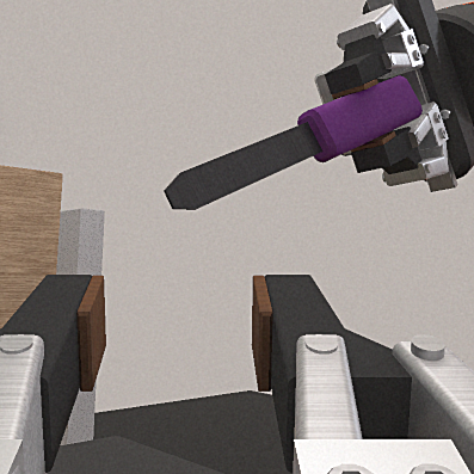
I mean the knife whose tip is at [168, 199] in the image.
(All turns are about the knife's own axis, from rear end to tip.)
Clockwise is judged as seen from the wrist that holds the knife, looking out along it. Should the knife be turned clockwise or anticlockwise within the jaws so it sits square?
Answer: anticlockwise

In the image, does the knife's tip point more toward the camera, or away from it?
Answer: toward
